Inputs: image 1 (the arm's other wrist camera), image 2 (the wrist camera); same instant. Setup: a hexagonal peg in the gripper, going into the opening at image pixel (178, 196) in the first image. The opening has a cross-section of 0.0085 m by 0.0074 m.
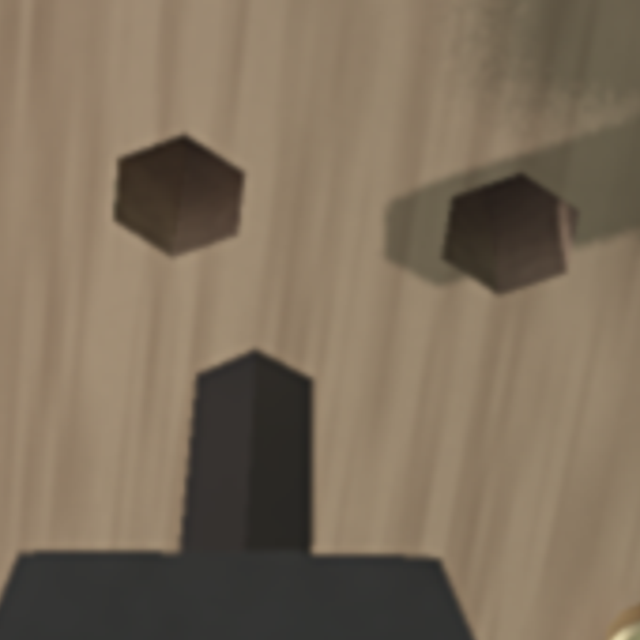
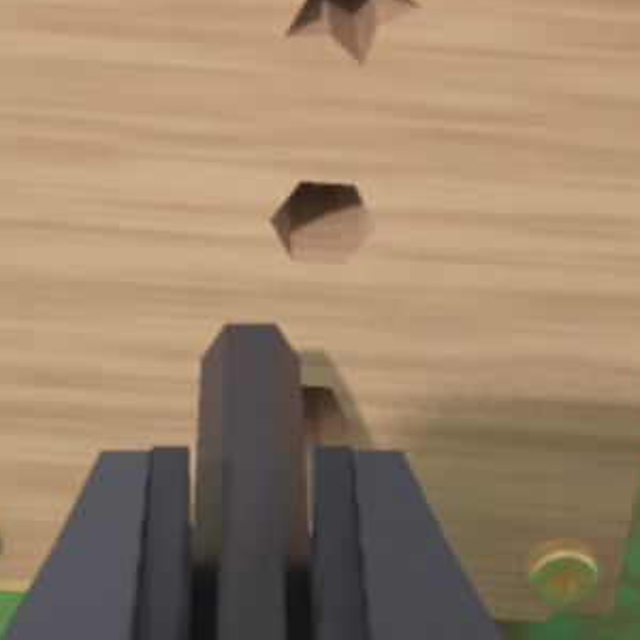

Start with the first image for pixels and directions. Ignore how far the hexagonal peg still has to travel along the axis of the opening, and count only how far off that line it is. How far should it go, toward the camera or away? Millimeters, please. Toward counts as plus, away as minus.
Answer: +5.4 mm

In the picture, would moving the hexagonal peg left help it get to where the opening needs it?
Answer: Yes

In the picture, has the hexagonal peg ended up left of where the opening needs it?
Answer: No

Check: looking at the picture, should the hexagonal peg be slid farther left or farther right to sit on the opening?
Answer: Farther left

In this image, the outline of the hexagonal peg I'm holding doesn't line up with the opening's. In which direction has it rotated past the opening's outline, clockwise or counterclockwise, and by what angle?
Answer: Counterclockwise, 4.5°.

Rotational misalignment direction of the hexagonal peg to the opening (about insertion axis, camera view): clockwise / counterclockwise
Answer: counterclockwise
